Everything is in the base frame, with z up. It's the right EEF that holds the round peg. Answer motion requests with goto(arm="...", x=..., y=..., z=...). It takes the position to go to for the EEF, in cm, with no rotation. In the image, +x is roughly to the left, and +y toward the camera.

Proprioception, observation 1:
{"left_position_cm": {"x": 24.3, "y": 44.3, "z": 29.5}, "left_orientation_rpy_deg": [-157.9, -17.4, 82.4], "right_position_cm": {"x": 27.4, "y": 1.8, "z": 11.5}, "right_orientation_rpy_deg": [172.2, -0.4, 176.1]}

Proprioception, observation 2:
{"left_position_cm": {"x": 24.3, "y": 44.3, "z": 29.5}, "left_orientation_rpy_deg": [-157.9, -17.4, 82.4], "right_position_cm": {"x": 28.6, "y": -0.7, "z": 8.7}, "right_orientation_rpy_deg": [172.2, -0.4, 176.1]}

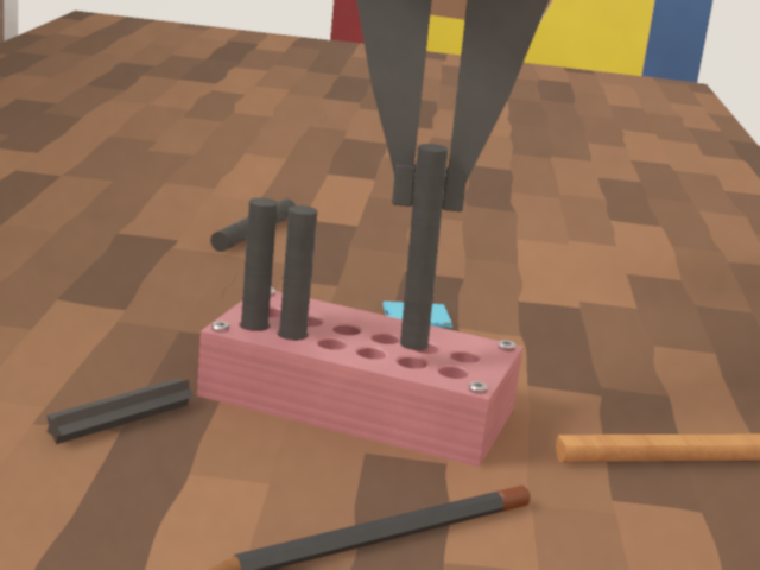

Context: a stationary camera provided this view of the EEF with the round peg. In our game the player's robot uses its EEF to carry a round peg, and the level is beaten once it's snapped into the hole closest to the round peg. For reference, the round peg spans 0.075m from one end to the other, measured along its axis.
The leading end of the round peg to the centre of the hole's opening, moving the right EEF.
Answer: goto(arm="right", x=28.6, y=-0.7, z=8.0)
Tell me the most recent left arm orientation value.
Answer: [-157.9, -17.4, 82.4]
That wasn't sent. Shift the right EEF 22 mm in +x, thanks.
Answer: goto(arm="right", x=30.8, y=-0.7, z=8.7)
